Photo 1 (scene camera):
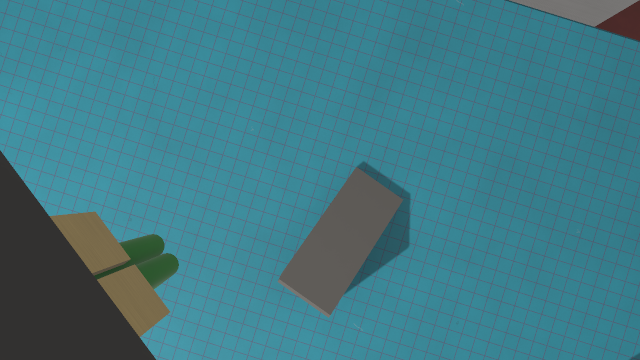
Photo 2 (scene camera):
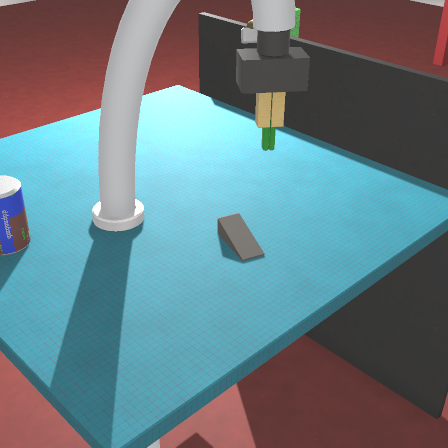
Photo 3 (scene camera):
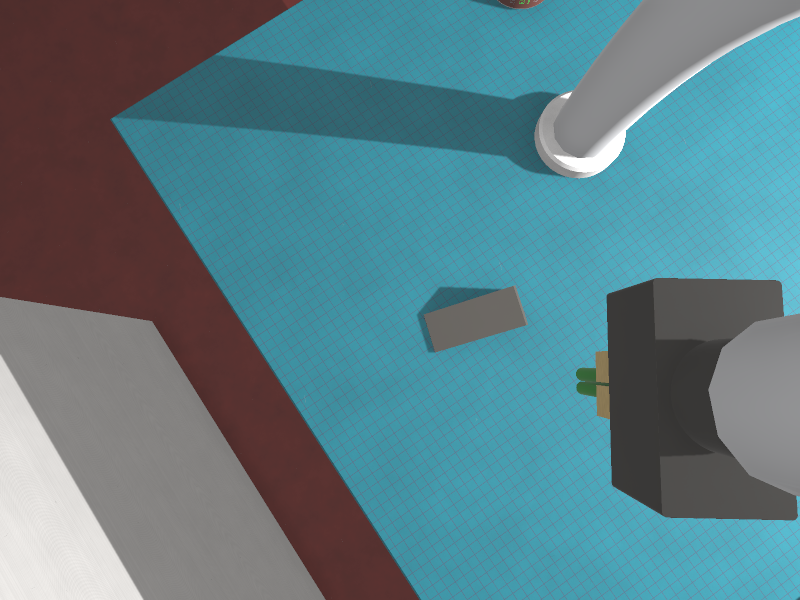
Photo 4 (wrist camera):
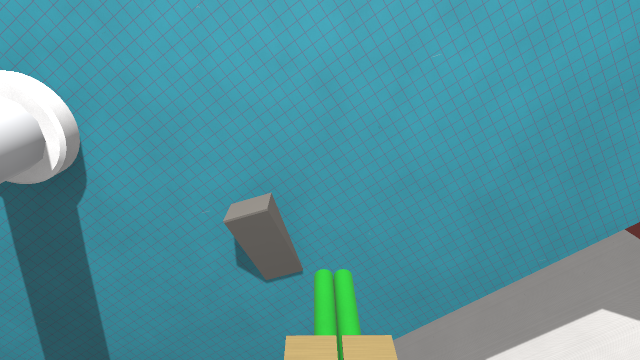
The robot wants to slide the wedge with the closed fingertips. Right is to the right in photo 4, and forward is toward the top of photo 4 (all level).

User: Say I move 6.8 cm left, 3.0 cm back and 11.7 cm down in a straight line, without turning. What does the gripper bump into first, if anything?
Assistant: The wedge
